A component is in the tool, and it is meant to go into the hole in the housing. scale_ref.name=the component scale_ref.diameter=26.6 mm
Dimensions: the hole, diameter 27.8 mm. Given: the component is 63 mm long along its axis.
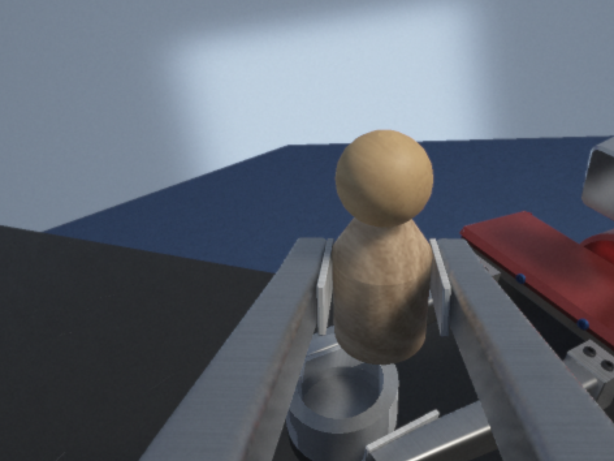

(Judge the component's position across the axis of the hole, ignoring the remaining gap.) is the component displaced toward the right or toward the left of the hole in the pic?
toward the right
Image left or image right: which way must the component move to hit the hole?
Image left
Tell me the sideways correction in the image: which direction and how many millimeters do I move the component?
Left, 12 mm
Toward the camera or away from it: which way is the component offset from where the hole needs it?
Toward
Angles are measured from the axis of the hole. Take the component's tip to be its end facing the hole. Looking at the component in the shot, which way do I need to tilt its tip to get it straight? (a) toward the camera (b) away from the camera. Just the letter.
b
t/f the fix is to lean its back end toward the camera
true
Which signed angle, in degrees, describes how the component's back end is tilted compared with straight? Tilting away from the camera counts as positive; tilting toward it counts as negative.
+2°
